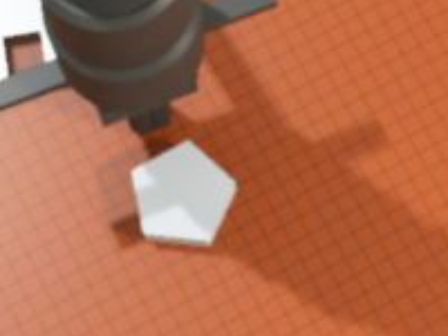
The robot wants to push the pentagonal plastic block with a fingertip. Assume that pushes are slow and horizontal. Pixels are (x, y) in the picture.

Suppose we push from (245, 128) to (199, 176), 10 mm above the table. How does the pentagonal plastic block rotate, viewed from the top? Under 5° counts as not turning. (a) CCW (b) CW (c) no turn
c
